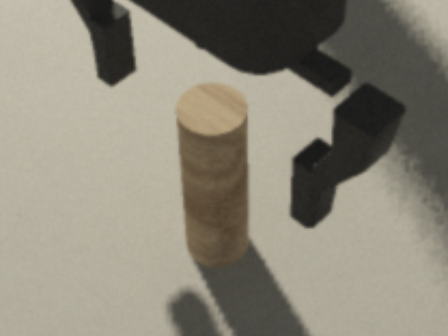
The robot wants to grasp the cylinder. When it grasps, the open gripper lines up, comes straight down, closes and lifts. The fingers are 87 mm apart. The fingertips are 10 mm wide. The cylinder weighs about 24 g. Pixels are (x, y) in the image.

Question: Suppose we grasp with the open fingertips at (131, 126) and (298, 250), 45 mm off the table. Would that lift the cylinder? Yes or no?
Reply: Yes
